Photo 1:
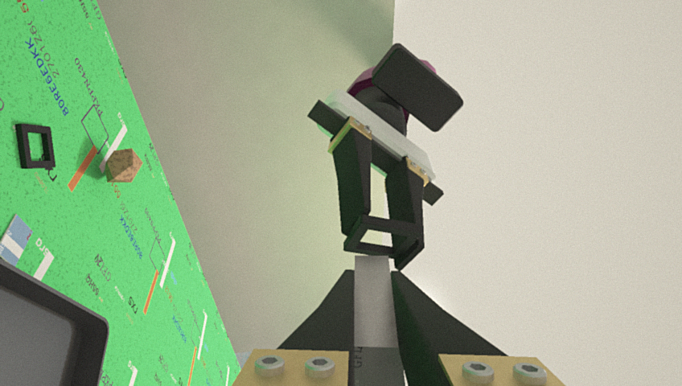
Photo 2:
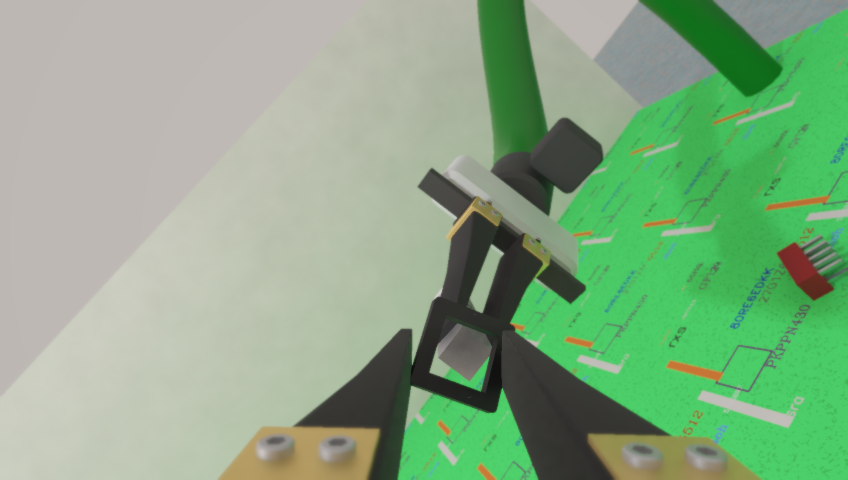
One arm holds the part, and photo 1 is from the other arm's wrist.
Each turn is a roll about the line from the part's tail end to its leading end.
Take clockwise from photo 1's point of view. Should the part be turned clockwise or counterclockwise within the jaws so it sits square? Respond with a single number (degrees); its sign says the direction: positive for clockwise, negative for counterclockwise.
16.1
